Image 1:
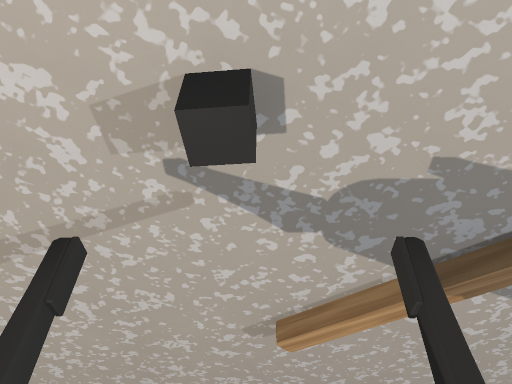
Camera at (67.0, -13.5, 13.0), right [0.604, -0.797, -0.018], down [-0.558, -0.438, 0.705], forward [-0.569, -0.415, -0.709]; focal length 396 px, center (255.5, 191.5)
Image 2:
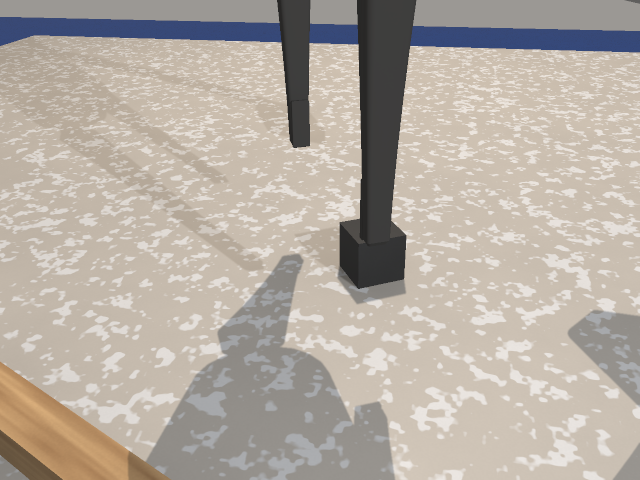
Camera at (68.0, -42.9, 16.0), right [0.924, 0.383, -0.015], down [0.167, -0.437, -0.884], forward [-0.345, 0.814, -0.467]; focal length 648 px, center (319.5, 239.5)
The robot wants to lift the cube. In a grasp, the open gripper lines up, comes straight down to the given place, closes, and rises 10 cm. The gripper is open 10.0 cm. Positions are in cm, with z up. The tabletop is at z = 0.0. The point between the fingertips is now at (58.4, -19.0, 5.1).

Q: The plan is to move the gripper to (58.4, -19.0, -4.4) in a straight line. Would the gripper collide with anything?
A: Yes.
